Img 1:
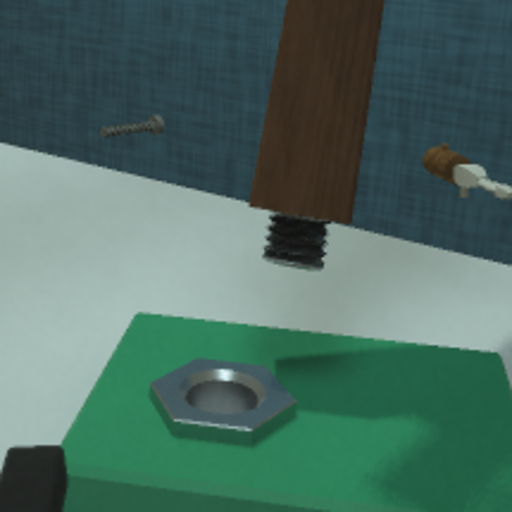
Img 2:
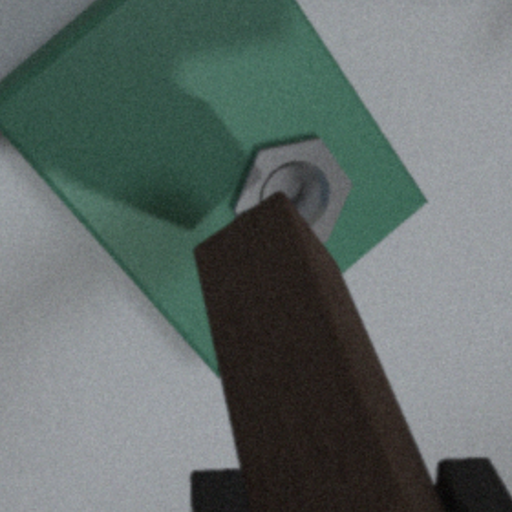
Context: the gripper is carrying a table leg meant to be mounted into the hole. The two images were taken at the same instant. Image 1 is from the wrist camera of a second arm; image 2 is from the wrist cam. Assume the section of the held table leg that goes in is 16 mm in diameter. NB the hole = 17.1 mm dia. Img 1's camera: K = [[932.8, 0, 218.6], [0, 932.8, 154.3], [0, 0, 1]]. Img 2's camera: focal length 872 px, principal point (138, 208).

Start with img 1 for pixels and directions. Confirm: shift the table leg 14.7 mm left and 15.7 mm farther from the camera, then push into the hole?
No. That move goes the wrong way. Swing the table leg's rear end 6° left and 14° closer to the camera, pivoting on its tip. Shift the table leg 14.7 mm left and 15.7 mm closer to the camera. Then push it straight in.
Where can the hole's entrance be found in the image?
(222, 390)
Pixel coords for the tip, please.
(292, 263)
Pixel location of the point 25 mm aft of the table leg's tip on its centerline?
(309, 162)
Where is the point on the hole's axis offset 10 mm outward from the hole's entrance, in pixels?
(224, 352)
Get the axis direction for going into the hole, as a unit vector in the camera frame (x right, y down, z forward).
[-0.05, 0.97, 0.26]
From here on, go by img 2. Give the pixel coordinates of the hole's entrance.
(294, 197)
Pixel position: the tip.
(258, 235)
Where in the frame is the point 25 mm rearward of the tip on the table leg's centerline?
(274, 284)
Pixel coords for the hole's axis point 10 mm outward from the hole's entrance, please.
(310, 208)
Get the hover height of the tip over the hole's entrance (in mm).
27.1
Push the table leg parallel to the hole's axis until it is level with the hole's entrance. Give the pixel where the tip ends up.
(219, 203)
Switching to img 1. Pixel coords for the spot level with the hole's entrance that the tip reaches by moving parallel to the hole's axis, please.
(284, 364)
